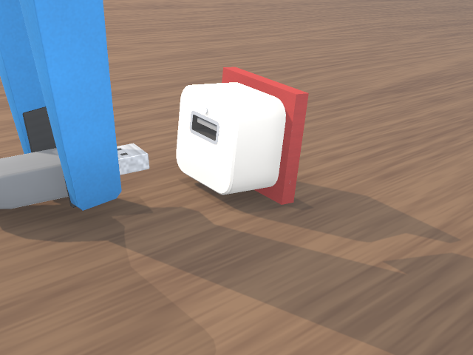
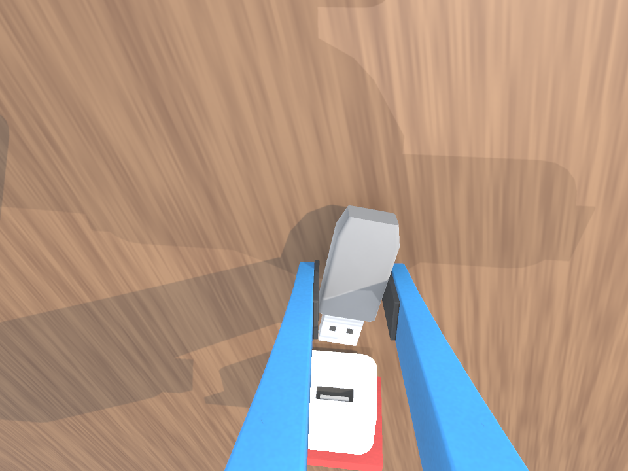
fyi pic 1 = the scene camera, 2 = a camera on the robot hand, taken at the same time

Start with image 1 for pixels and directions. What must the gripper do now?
Swing the held part's tail end 4° up in the image and 13° toward the camera, pivoting on its tip. Turn it 5° clockwise, as seen from its tail end. Move the held part 5.9 mm up in the image and 2.2 mm toward the camera. Then slide it straight in.
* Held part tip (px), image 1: [141, 155]
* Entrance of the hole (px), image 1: [204, 127]
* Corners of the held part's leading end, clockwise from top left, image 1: [134, 142], [148, 153], [150, 169], [135, 157]
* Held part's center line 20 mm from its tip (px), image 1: [70, 170]
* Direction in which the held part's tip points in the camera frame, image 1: [0.90, -0.20, 0.39]
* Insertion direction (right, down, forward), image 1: [0.79, -0.13, 0.60]
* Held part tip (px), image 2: [336, 338]
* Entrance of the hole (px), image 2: [334, 394]
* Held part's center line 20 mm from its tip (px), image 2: [351, 287]
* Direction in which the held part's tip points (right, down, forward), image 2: [-0.19, 0.85, 0.49]
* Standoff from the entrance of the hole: 20.4 mm
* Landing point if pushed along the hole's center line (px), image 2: [336, 377]
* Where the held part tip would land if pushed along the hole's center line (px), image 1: [202, 148]
